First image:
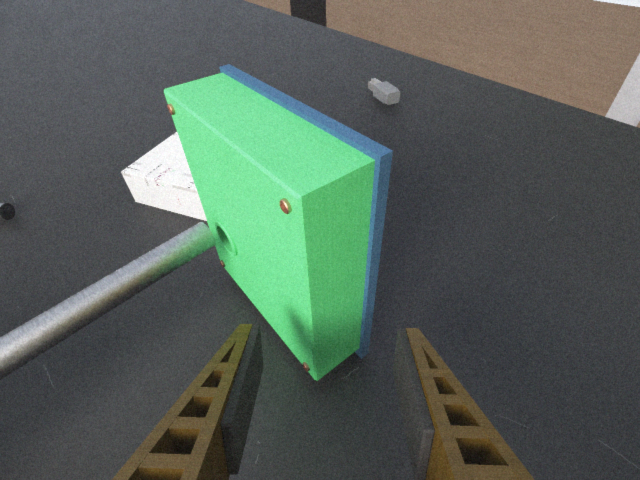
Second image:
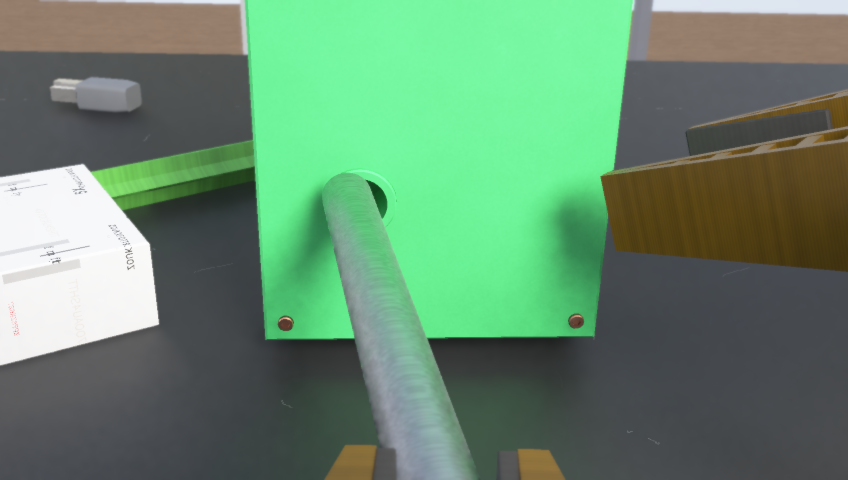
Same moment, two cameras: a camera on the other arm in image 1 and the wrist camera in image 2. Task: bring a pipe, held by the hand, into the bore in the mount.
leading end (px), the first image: (207, 233)
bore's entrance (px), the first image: (224, 239)
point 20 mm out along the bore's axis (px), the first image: (180, 260)
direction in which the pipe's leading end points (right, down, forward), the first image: [0.69, -0.52, 0.50]
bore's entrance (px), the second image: (360, 204)
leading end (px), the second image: (346, 195)
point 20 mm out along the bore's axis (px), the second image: (359, 239)
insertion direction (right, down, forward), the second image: [-0.05, -0.41, 0.91]
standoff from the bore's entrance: 0.0053 m
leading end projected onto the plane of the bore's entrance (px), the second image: (347, 187)
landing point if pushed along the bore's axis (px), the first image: (219, 228)
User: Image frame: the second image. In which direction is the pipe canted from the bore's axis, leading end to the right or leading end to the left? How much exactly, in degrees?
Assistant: 8 degrees left
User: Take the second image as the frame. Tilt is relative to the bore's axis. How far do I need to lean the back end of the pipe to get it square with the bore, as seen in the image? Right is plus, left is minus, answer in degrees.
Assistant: -8°
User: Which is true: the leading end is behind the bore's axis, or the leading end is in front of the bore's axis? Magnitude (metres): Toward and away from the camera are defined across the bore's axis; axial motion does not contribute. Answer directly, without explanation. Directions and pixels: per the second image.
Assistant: 0.0041 m in front
